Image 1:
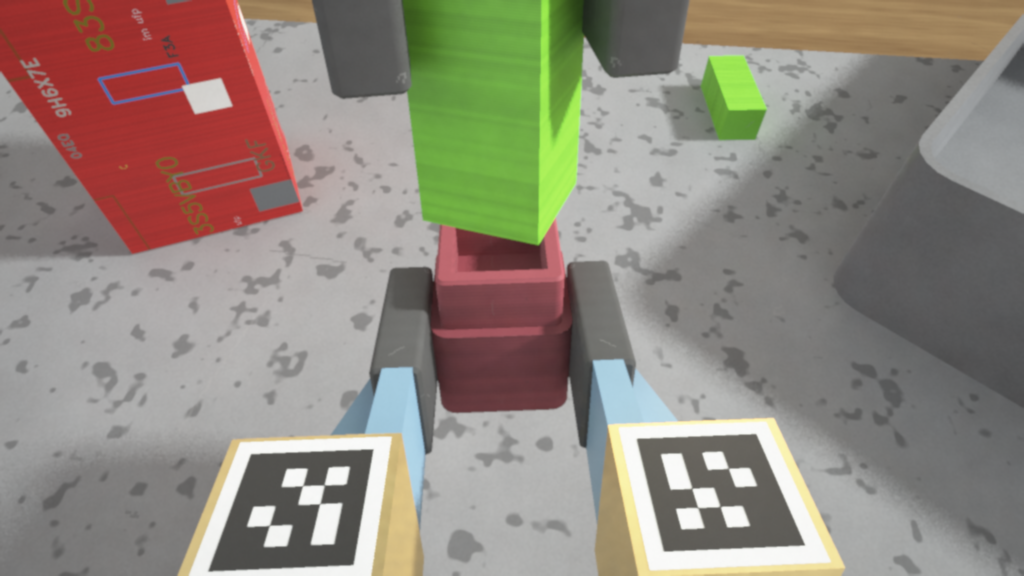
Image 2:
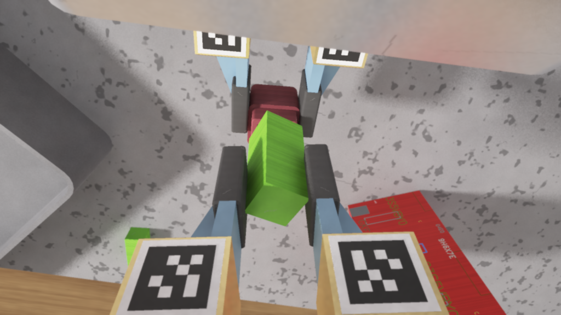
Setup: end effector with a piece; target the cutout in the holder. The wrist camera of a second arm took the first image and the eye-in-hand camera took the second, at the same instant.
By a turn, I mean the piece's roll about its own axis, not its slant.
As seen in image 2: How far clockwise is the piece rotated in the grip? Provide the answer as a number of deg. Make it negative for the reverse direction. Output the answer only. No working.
29
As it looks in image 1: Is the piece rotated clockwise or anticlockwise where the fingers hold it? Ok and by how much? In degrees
Clockwise, 29°
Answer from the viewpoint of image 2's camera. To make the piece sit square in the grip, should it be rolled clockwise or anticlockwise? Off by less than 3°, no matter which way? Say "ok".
Anticlockwise
